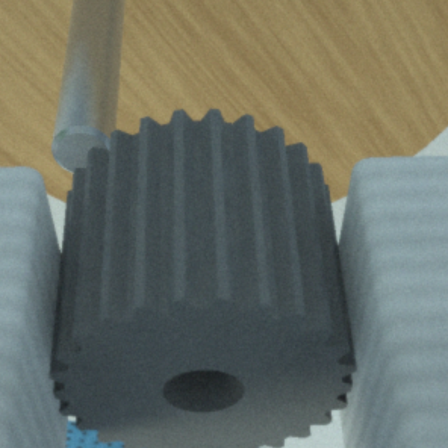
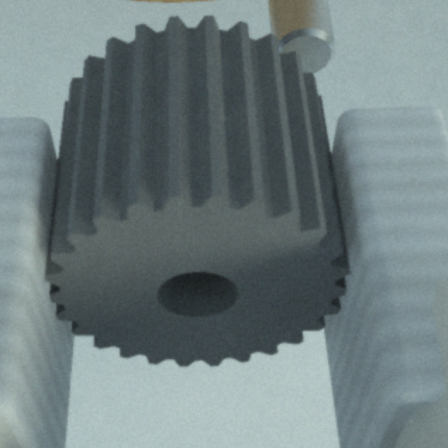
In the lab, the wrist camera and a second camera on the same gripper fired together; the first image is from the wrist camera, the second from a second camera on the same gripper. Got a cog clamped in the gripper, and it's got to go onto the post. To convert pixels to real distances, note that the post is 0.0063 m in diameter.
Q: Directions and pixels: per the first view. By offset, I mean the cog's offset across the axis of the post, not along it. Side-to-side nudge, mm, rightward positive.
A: -11 mm
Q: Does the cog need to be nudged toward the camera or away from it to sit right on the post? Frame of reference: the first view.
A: Away from it
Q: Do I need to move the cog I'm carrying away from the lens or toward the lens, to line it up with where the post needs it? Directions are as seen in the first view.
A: I need to move it away from the lens.
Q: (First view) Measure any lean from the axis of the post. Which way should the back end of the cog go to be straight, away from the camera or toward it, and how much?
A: Toward the camera, 4 degrees.
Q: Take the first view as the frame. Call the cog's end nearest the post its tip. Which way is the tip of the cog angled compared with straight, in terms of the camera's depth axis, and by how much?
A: Toward the camera, 4°
